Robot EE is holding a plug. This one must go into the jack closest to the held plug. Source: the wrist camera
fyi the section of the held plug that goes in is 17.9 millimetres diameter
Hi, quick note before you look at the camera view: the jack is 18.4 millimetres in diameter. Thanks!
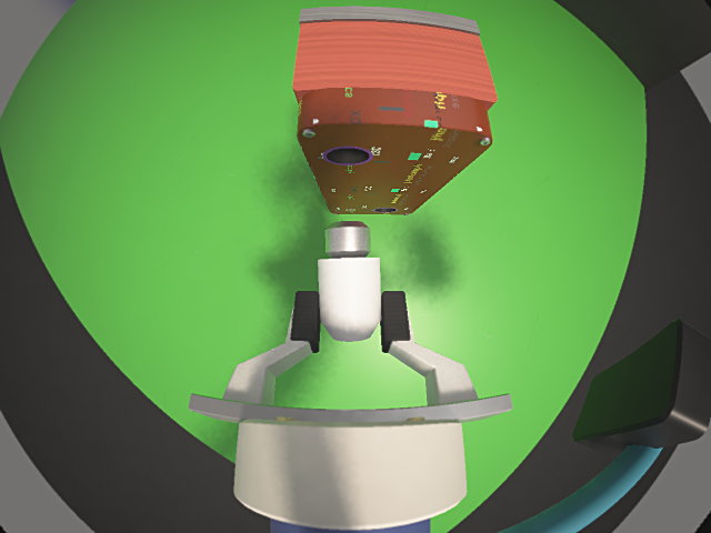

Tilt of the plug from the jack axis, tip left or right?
Left
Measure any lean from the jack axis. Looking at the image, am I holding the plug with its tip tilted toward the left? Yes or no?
Yes
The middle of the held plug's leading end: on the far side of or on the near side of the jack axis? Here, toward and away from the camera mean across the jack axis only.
Near side
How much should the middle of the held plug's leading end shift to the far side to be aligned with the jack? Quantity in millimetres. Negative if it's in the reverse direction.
+4
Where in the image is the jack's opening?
(347, 156)
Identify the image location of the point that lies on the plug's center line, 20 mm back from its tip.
(349, 274)
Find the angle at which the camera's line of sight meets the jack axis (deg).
68°
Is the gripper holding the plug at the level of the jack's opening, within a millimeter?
No
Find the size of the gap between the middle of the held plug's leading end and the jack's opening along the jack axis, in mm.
30 mm
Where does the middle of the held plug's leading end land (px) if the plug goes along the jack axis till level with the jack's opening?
(347, 153)
